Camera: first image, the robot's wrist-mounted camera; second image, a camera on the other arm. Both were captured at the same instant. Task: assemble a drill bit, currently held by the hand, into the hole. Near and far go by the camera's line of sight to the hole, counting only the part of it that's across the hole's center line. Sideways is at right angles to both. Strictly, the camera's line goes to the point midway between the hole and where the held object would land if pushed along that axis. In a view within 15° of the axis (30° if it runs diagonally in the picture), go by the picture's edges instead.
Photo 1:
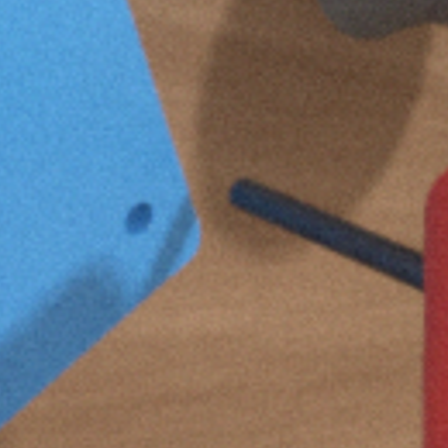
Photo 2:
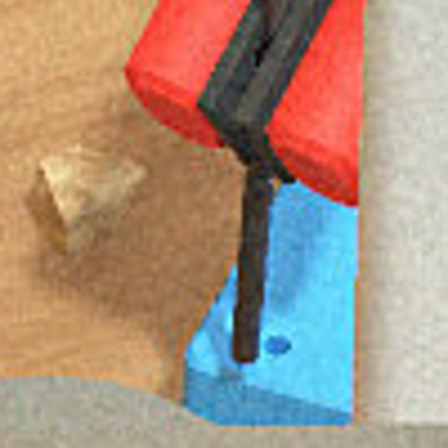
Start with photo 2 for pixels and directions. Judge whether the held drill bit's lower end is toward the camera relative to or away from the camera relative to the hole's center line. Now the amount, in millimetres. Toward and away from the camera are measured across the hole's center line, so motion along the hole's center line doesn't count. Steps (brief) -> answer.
Photo 2: leading end at (244, 357), hole at (275, 344)
Photo 1: leading end at (238, 191), hole at (139, 220)
Let g be the gap along the axis, d the offset away from photo 2's camera, and s the offset to the right in photo 2
s ≈ -3.7 mm
In photo 2 it looks -1.9 mm out along the axis: 0.76 g + 0.66 d + 0.01 s = -1.9
In photo 1 it looks -7.4 mm across the axis (down is positive): 0.96 d - 0.28 s = -7.4
Solving: g = 5.2 mm, d = -8.8 mm
=> 8.8 mm toward
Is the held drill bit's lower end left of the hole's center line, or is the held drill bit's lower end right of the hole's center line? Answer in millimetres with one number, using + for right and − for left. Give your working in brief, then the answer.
Leading end at (244, 357), hole at (275, 344)
Gap along the axis ≈ 5.1 mm
Pushed straight in, it lands at (241, 388)
Its miss has a component of 30.0 px left
Scale that way ≈ 8.01 px/mm
Offset = 30.0 / 8.01 = 3.7 mm
=> -3.7
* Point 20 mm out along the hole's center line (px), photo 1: (279, 288)
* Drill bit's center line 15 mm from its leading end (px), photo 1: (343, 237)
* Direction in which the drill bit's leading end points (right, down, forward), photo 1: [-0.80, -0.28, 0.54]
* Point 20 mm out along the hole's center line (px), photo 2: (287, 220)
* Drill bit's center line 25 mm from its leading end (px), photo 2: (257, 196)
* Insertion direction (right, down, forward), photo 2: [-0.06, 0.79, 0.61]
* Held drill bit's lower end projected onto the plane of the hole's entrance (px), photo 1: (204, 176)
